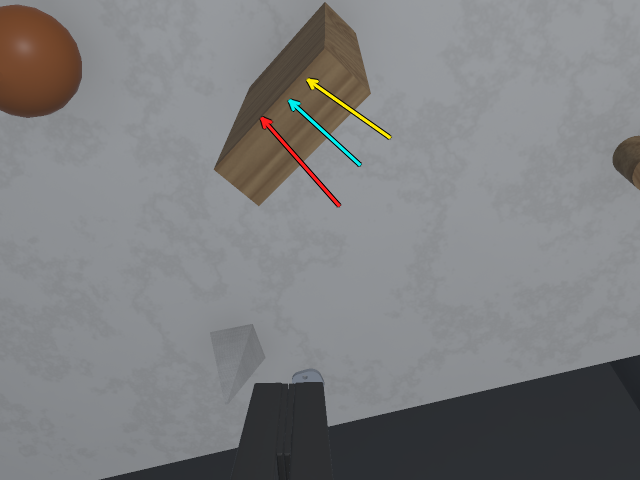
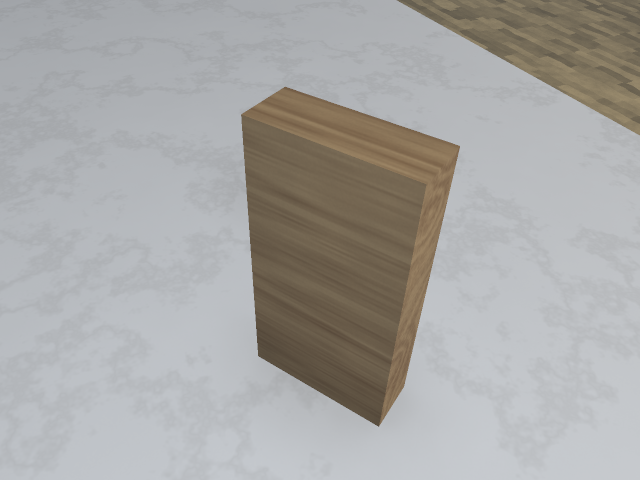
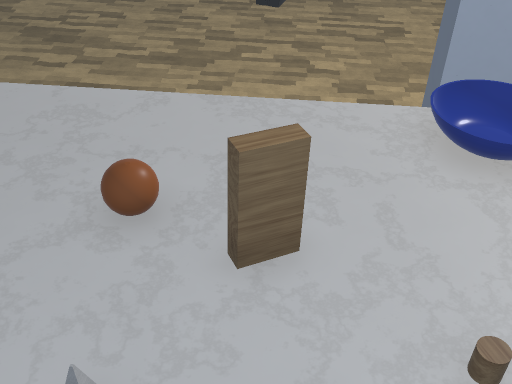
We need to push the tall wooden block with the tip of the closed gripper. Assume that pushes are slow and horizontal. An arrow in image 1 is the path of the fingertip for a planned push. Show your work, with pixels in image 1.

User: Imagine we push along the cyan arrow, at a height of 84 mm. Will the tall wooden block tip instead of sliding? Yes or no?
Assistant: Center of mass: (296, 89)
Path: (359, 164) to (290, 101)
The push is 84 mm up, and the edge of the base is 11 mm past the center of mass.
Tipping takes table friction over about 0.1, and most tables have more.
Answer: Yes
